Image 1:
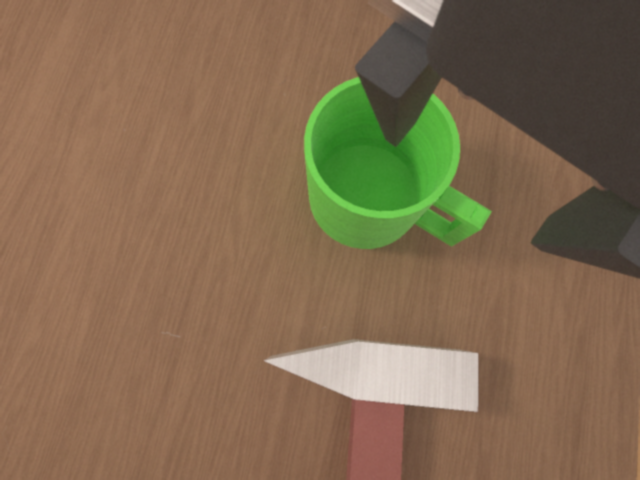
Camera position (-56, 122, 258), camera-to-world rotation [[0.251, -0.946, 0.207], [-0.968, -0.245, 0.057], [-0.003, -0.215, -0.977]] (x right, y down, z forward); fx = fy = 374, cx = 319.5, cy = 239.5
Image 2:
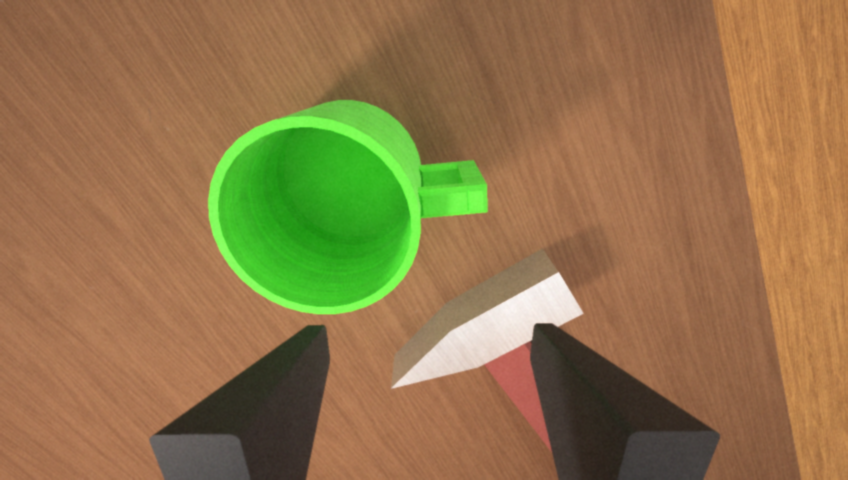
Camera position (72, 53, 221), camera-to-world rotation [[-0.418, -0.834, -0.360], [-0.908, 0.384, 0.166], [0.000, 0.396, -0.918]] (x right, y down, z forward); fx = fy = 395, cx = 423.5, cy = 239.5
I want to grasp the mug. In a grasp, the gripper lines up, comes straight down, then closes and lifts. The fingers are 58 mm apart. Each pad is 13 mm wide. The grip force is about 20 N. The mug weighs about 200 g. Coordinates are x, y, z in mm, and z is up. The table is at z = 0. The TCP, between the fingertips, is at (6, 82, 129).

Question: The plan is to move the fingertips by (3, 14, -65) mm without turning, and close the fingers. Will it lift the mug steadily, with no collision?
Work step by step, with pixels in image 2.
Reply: Open fingertips: (330, 253) and (462, 252)
Their height above the table: 64 mm
Way in: clear.
The fingers overlap it by 16 mm from their tips.
Width at the pads: 18 mm
Once gripped, the pads press on it head-on.
Weight: about 200 g
Center of mass: (351, 190), 34 mm horizontally from the middle of where it's gripped
The pads can hold that.
Answer: Yes
